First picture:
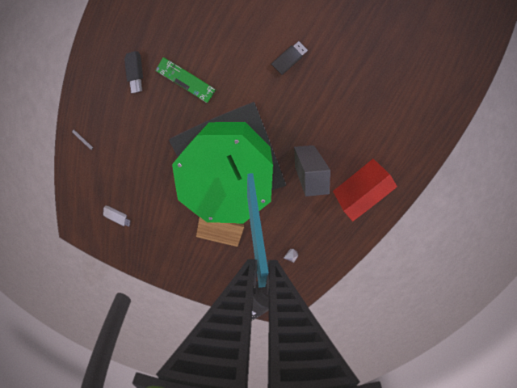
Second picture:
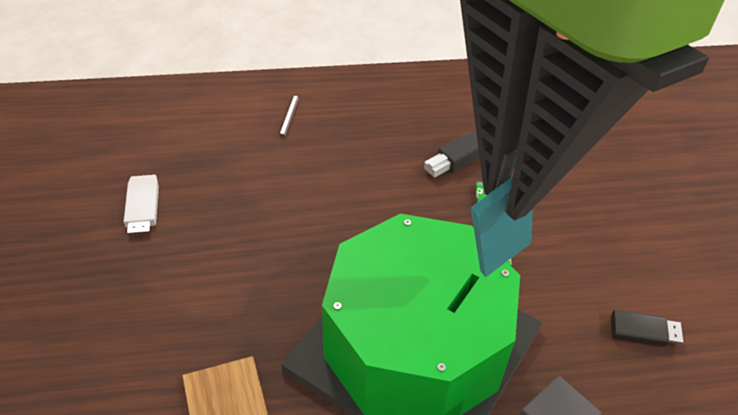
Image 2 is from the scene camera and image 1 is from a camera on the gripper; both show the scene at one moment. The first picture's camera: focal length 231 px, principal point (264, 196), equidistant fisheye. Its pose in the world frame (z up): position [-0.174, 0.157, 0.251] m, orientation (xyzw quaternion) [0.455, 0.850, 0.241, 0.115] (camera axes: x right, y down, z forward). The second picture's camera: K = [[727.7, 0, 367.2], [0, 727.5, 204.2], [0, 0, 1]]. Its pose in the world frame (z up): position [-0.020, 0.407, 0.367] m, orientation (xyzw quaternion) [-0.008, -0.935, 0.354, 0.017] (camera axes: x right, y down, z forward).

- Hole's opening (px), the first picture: (234, 167)
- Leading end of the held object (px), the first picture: (249, 185)
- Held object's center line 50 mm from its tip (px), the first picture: (257, 242)
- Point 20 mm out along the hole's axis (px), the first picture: (232, 177)
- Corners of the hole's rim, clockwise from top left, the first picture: (226, 156), (230, 154), (242, 179), (238, 180)
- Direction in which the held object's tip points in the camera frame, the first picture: [-0.14, -0.77, 0.62]
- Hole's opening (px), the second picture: (463, 292)
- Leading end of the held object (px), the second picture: (505, 257)
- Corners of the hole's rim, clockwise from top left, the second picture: (472, 273), (479, 277), (454, 313), (446, 309)
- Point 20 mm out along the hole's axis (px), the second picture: (468, 270)
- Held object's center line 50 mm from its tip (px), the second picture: (503, 217)
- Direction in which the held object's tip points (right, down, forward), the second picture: [0.19, 0.40, 0.90]
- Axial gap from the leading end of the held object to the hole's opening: 46 mm
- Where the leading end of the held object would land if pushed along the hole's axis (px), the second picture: (491, 310)
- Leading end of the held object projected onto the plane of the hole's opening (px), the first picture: (251, 163)
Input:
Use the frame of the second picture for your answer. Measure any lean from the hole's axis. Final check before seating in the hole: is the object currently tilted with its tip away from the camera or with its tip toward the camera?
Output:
It is tilted with its tip 20° away from the camera.
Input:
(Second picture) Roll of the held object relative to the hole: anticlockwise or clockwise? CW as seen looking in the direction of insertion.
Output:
Clockwise
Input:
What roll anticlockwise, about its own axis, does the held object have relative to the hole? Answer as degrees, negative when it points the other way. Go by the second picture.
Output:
-22
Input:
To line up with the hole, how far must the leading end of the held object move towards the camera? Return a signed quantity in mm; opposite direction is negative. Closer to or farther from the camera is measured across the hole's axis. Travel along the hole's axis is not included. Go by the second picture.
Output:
-6
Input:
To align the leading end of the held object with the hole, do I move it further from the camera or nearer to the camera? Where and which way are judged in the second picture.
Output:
Further
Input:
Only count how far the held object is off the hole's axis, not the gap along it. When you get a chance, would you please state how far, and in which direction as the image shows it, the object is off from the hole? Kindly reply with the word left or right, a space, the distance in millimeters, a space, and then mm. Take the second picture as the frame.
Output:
right 16 mm
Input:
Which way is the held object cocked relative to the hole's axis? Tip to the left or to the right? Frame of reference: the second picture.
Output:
Right
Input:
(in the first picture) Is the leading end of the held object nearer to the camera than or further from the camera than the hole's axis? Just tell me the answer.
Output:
Nearer
